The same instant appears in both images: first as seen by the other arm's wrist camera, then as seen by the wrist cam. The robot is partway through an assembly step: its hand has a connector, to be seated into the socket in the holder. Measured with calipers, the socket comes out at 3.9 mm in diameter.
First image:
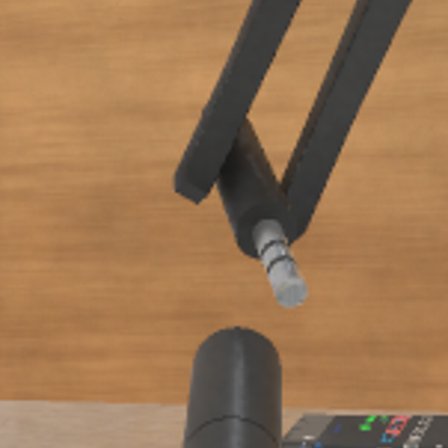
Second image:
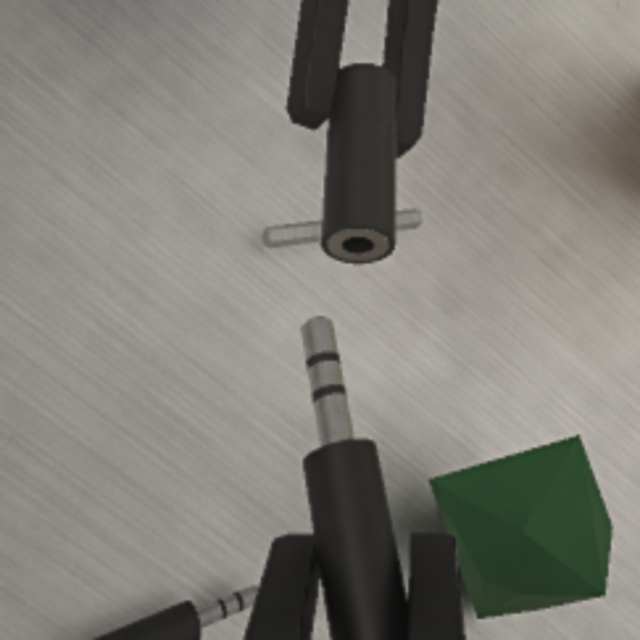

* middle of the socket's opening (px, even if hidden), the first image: (236, 368)
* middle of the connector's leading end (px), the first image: (292, 295)
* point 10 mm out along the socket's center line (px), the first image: (239, 316)
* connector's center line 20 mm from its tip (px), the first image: (256, 206)
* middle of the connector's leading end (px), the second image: (315, 321)
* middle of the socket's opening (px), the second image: (358, 245)
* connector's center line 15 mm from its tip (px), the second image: (341, 464)
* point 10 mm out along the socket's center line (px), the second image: (355, 325)
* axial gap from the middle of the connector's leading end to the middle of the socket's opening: 11.6 mm
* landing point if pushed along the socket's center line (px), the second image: (321, 225)
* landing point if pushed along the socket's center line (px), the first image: (294, 353)
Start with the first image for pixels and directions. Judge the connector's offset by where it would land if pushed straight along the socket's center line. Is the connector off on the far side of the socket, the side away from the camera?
No
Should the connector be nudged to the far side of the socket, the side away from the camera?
Yes
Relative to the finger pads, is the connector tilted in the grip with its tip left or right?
right
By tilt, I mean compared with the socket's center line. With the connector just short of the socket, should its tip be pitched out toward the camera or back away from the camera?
Out toward the camera
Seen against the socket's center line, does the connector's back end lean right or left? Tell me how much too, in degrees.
12.4 degrees left
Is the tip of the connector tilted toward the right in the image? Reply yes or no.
yes
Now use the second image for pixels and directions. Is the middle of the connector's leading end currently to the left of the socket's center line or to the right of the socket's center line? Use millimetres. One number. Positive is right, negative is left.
-4.3
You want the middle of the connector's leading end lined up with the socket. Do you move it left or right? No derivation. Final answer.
right
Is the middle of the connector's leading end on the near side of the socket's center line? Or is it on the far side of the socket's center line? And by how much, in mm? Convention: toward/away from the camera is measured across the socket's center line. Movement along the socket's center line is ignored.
3.9 mm to the near side
